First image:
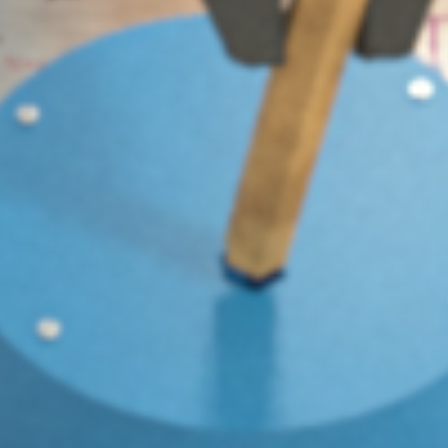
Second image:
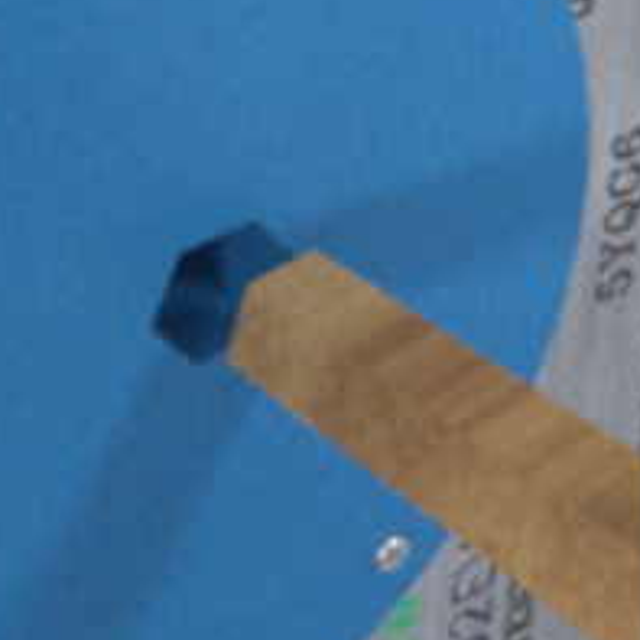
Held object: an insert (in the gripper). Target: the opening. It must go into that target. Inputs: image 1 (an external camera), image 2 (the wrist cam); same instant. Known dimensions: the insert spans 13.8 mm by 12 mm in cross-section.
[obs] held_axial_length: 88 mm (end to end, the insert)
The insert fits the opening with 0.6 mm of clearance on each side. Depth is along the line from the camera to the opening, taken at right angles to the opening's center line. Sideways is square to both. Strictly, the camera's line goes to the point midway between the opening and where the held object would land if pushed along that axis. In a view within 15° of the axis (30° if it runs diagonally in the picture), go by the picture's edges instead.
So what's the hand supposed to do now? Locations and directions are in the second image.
Tilt the insert's back end 7° to the left and 6° away from the viewer, pivoting on its leading end. Move the insert 2.4 mm to the left and 1.5 mm toward the viewer. Then slide it straight in.
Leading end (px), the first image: (254, 250)
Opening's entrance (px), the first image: (252, 266)
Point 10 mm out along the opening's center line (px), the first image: (254, 232)
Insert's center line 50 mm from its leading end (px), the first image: (303, 79)
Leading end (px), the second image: (292, 322)
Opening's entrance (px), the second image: (225, 292)
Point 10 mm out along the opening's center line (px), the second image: (277, 347)
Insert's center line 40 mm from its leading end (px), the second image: (570, 514)
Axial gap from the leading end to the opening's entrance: 7.6 mm
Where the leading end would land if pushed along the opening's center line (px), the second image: (252, 281)
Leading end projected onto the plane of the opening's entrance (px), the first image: (253, 276)
